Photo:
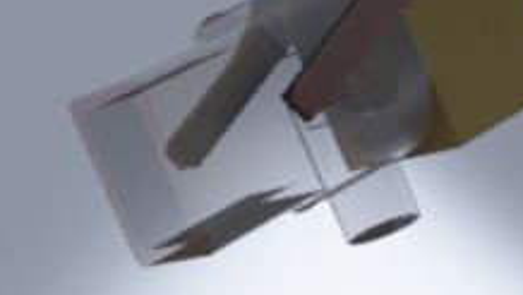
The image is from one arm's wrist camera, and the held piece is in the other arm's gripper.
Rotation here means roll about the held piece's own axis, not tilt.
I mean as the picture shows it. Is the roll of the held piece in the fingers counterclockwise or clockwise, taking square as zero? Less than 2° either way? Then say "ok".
Clockwise

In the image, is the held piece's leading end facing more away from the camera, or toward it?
Toward
